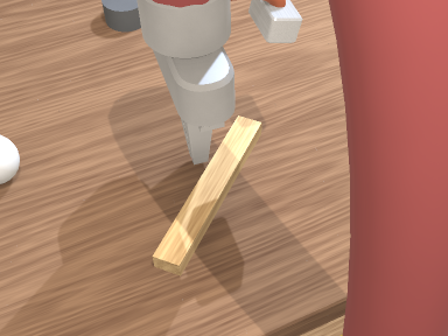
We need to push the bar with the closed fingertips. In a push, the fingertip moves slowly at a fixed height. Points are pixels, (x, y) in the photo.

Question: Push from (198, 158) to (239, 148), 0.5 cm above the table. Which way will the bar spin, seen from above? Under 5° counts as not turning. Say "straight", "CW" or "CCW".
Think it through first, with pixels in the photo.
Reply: In the photo, it goes mostly right.
The center of mass is at (211, 189).
The push's line passes above the center of mass.
Pushing right, above the center of mass, turns it clockwise.
Answer: CW
